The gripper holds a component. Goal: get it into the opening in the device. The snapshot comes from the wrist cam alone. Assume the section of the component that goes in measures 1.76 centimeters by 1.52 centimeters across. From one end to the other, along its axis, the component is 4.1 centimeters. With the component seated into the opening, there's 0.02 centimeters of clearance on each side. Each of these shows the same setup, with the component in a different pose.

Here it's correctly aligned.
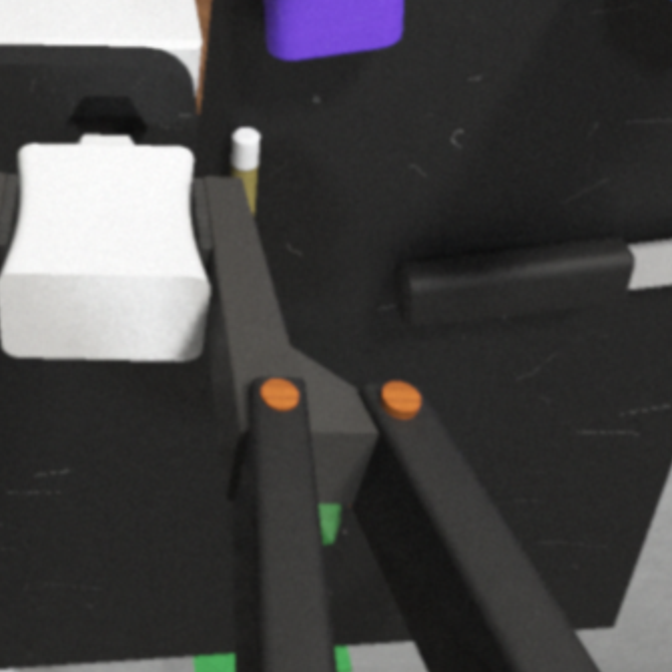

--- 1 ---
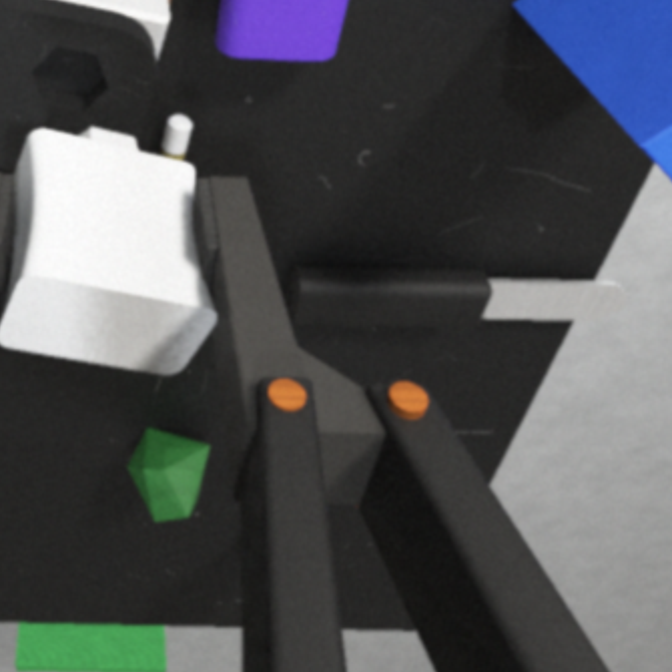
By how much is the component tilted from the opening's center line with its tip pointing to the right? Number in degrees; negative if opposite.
-3

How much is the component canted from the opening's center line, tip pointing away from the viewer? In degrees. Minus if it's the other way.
-6
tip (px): (100, 159)
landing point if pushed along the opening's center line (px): (102, 79)

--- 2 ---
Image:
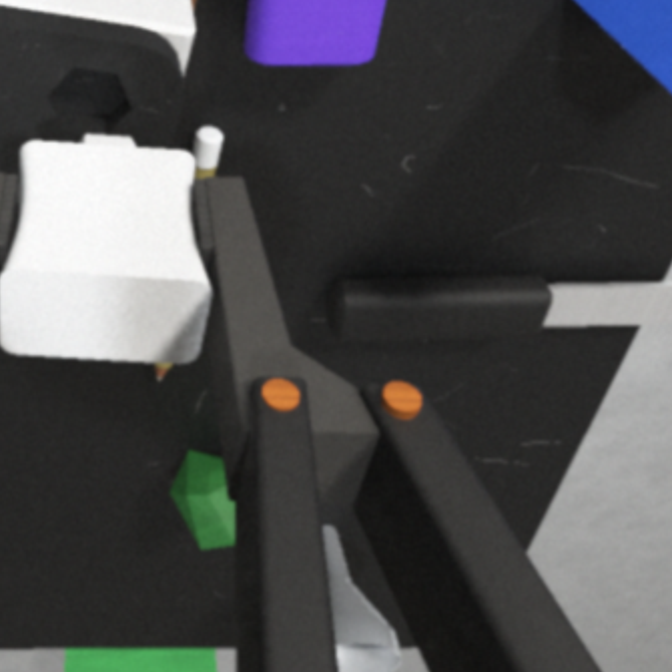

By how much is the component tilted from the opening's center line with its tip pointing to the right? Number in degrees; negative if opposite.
0

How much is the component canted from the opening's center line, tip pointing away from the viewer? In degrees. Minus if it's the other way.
0
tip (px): (105, 166)
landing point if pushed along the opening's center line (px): (106, 122)

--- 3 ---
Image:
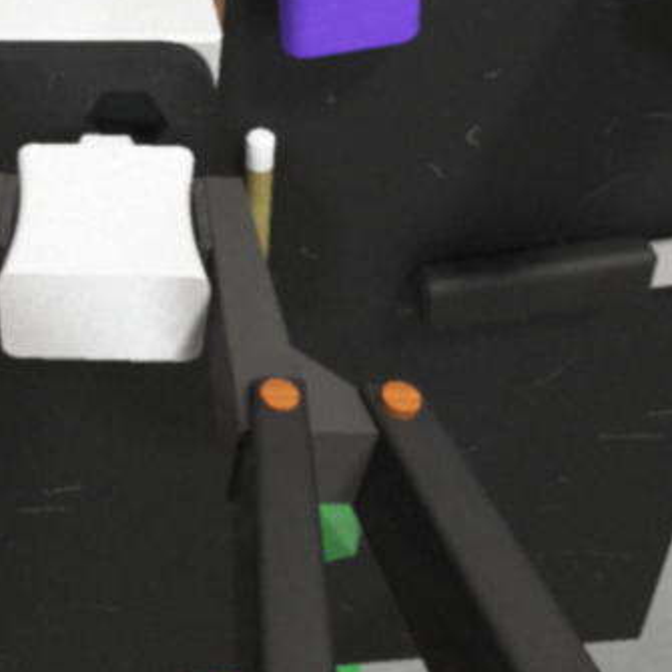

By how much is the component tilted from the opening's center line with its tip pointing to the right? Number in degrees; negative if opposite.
1

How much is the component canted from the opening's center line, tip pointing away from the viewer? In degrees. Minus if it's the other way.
-1
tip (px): (105, 166)
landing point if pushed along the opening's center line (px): (105, 136)

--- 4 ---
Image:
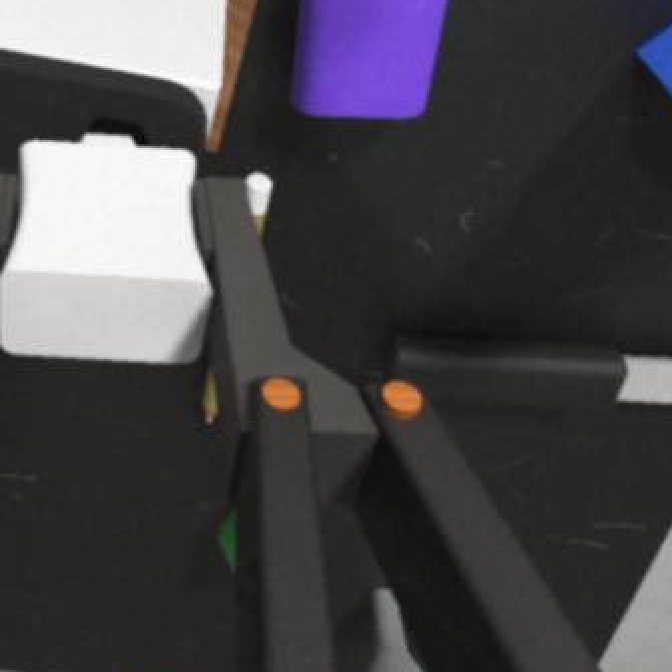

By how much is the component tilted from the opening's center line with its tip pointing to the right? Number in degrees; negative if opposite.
-8

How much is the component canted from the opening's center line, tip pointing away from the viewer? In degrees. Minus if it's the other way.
0
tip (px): (105, 166)
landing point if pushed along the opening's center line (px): (115, 124)

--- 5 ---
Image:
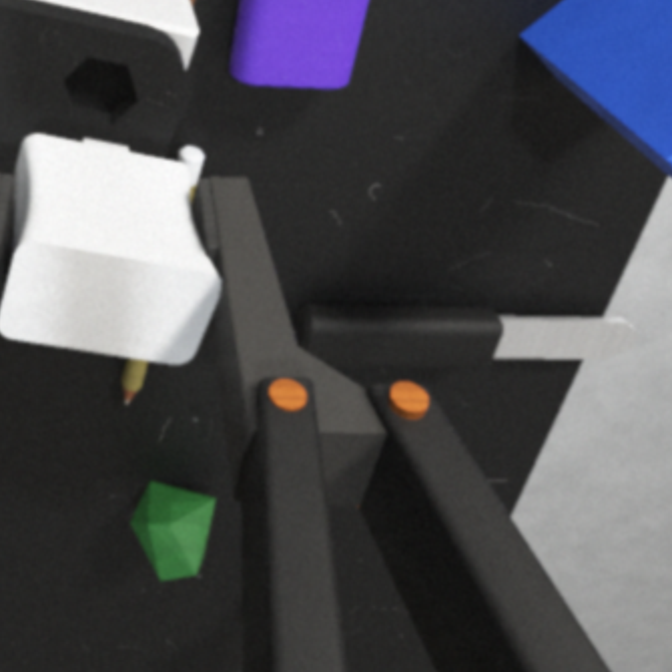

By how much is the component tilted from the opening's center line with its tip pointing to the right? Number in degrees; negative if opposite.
-2

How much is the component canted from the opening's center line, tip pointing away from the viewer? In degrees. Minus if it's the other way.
1
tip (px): (96, 173)
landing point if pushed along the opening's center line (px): (94, 110)

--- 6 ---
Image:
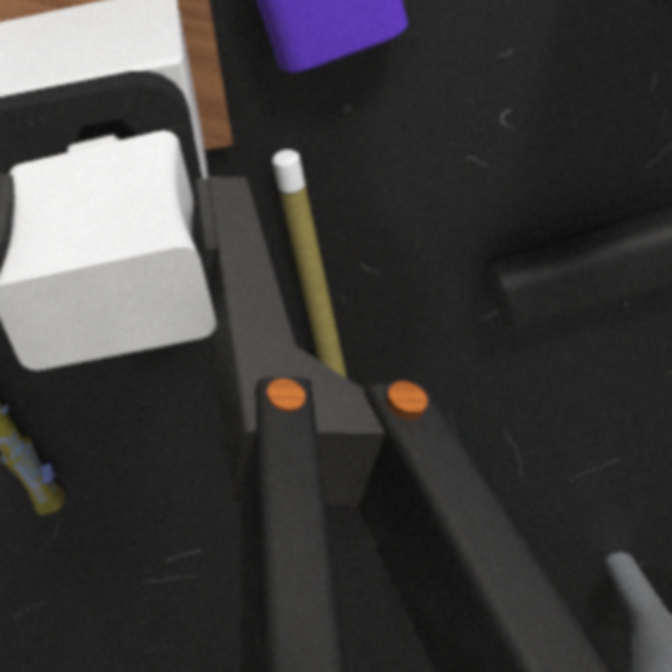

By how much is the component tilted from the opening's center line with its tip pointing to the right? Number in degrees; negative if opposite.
-4

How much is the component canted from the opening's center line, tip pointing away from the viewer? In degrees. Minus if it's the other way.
-4
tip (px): (101, 170)
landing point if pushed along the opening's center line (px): (105, 128)

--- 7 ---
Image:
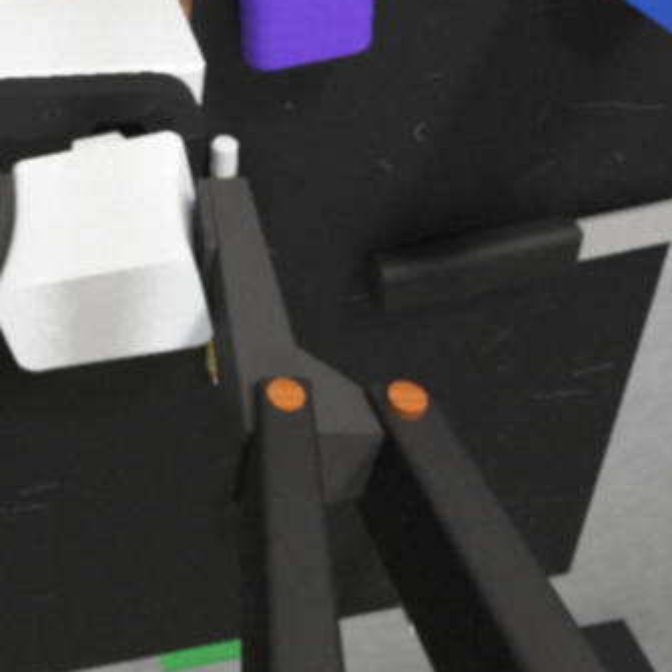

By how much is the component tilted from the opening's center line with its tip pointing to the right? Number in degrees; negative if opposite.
7
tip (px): (105, 166)
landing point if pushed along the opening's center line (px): (98, 131)
